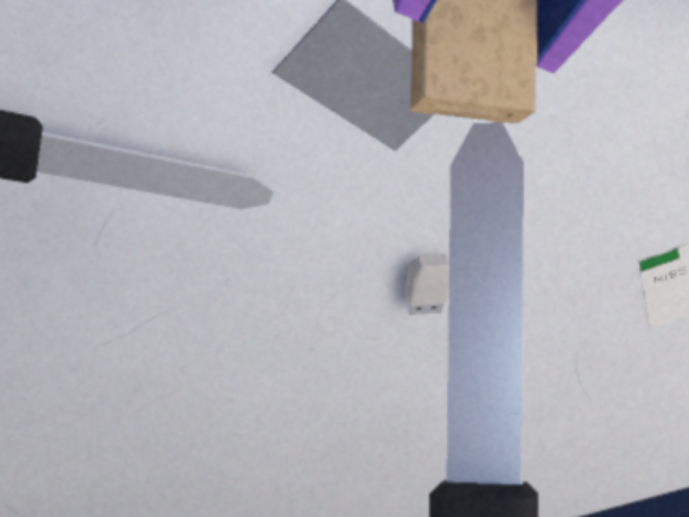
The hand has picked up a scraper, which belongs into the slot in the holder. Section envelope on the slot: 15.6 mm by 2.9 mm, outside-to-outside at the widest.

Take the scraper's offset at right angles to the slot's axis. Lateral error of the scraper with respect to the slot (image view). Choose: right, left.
Right
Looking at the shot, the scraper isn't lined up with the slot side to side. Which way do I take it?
Left
